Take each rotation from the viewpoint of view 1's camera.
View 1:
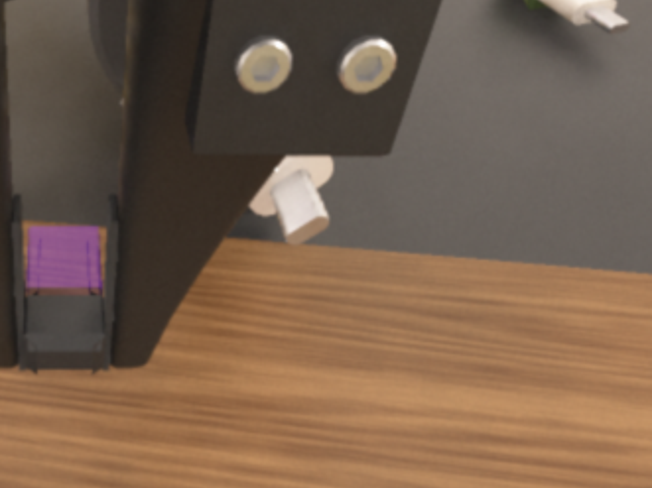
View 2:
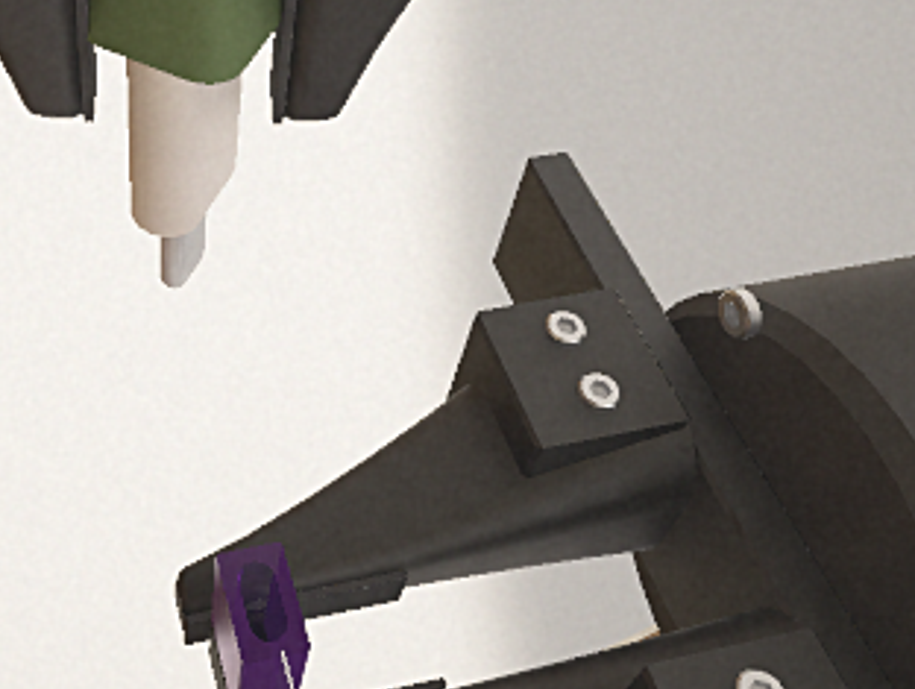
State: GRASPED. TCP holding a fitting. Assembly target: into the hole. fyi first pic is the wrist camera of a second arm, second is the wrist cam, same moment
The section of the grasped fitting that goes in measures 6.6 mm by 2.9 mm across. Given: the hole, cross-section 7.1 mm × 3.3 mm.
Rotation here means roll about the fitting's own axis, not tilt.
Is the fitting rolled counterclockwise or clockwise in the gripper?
Counterclockwise

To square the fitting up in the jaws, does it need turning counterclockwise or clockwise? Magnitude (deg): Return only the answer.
Clockwise, 28.1 deg
